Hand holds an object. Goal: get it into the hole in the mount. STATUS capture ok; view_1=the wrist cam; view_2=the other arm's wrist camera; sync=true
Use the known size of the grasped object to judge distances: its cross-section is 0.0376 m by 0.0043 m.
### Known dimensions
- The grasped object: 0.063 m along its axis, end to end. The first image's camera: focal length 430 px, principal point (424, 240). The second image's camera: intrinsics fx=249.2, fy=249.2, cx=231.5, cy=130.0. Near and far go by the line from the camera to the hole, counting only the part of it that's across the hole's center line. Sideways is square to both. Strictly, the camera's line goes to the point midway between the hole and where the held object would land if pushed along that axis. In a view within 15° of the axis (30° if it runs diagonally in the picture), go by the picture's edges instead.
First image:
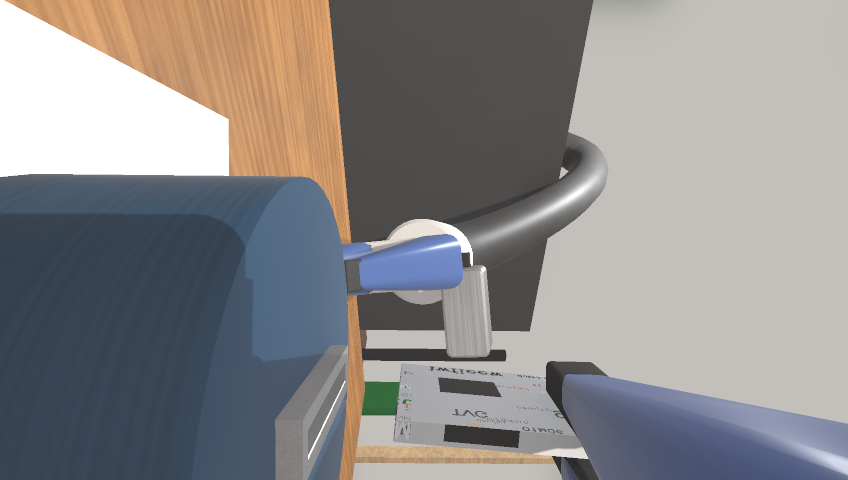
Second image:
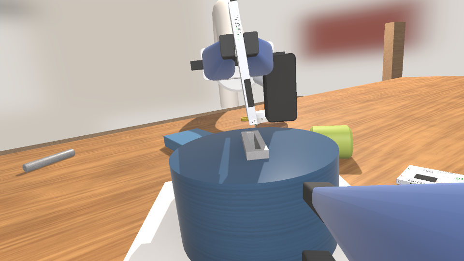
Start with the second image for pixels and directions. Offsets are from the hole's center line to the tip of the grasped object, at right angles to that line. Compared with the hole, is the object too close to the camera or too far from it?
Too close
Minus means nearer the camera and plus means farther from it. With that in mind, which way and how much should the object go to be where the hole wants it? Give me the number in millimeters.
+4.0 mm
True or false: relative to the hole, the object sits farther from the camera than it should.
False
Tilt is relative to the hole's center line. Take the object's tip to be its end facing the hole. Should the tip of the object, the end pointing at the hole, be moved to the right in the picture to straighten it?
No
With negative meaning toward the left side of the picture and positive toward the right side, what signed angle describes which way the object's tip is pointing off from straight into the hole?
+5°
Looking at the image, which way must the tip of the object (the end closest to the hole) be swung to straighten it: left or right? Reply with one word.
left
